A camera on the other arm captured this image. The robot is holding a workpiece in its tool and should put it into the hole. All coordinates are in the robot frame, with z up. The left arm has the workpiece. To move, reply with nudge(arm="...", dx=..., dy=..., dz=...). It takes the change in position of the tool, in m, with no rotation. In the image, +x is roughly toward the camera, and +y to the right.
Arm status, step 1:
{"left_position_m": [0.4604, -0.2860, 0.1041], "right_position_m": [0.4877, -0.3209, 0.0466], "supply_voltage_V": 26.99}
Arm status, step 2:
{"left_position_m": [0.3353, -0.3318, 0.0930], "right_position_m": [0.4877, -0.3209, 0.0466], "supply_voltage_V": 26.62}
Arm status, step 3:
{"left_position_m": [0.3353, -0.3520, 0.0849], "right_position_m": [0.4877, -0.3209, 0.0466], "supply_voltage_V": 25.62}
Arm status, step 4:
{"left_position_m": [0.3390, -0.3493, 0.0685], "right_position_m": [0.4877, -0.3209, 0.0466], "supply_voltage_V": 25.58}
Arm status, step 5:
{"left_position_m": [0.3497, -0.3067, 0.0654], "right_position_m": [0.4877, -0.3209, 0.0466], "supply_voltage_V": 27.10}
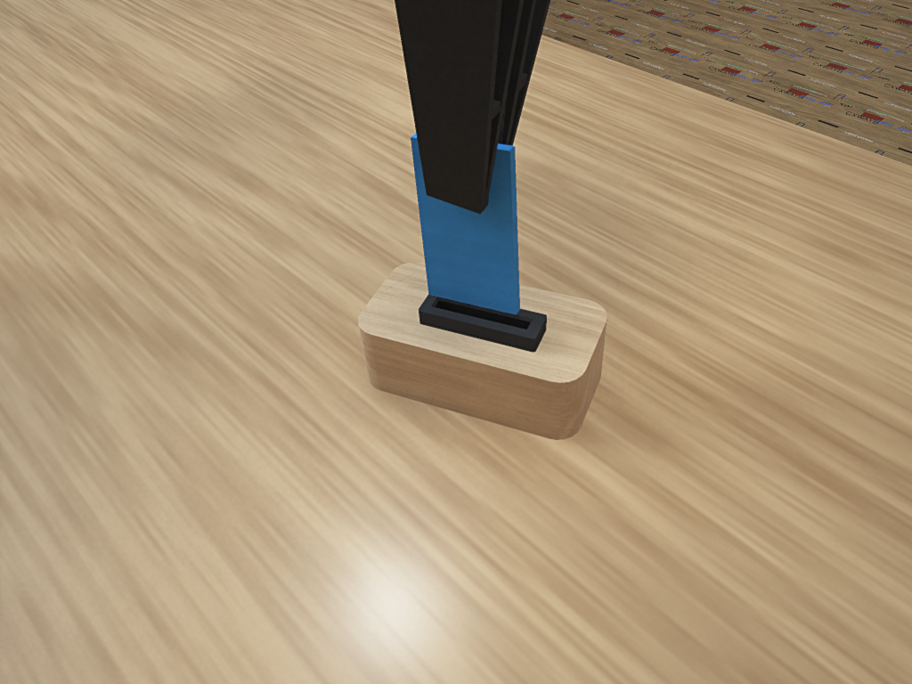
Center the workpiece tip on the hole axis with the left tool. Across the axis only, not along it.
nudge(arm="left", dx=0.0020, dy=0.0020, dz=0.0000)
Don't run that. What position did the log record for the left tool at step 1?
[0.4604, -0.2860, 0.1041]
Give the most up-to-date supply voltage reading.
27.10 V
